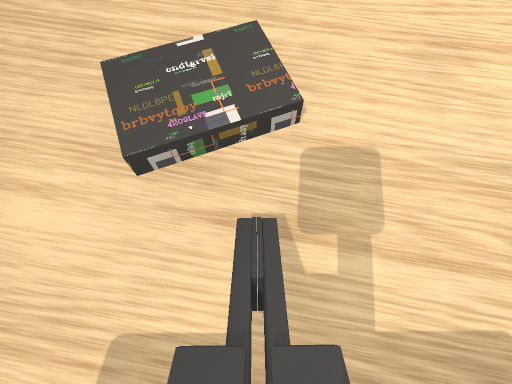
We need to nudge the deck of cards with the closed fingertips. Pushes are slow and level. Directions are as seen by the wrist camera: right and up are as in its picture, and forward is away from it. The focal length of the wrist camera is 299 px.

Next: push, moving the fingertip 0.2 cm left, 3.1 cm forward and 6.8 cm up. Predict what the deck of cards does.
It slides, and turns counterclockwise by about 20° (seen from above).

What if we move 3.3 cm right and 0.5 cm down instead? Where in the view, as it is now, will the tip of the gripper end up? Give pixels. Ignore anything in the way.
(334, 244)

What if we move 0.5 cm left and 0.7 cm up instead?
(245, 215)
